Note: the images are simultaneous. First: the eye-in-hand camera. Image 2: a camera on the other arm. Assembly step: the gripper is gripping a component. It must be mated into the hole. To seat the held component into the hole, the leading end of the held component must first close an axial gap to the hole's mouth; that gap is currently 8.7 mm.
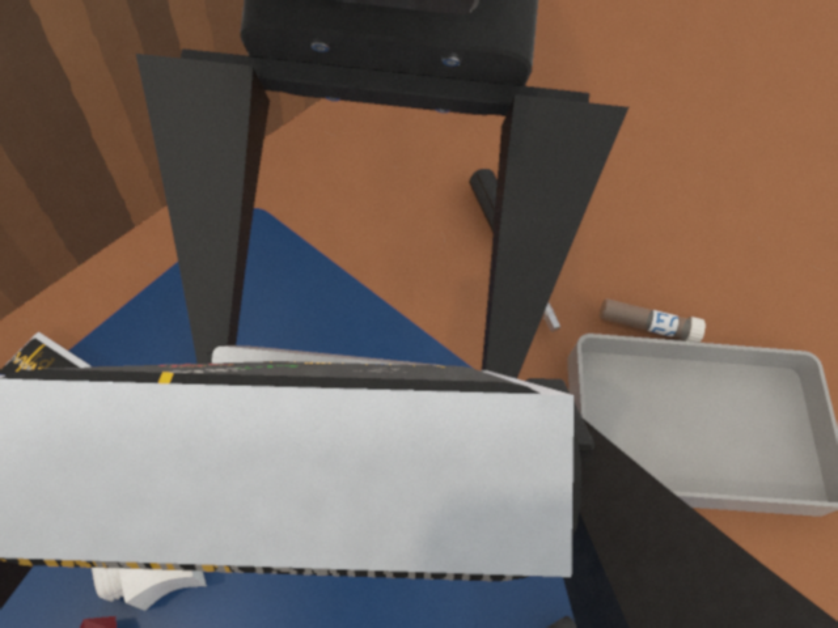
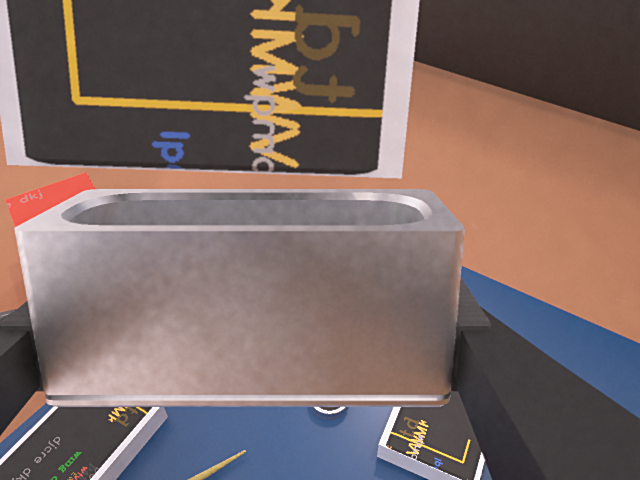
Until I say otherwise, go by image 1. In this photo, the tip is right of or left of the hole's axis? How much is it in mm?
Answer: 5 mm right

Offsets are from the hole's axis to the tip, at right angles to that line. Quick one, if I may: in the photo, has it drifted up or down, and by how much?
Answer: Up, 4 mm

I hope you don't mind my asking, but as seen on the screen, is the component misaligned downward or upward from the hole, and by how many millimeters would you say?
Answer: Upward, 4 mm

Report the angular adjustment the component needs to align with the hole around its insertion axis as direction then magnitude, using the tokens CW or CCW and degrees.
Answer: CW 4

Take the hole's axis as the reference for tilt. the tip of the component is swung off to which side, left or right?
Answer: right

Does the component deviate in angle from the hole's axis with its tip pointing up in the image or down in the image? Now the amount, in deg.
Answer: 1° down
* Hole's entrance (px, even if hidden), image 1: (346, 417)
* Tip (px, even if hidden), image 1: (367, 402)
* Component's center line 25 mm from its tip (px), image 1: (355, 410)
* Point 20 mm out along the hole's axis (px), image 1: (339, 426)
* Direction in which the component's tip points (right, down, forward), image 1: [0.02, 0.06, 1.00]
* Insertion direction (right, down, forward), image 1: [-0.03, 0.04, 1.00]
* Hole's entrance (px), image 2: (250, 207)
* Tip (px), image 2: (212, 161)
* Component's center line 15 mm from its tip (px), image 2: (211, 62)
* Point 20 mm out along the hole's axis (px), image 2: (245, 86)
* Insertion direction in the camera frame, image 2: [0.00, 0.95, 0.31]
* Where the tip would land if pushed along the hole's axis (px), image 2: (216, 214)
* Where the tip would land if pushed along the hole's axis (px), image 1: (368, 399)

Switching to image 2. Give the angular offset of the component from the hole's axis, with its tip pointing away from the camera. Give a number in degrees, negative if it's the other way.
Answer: 1
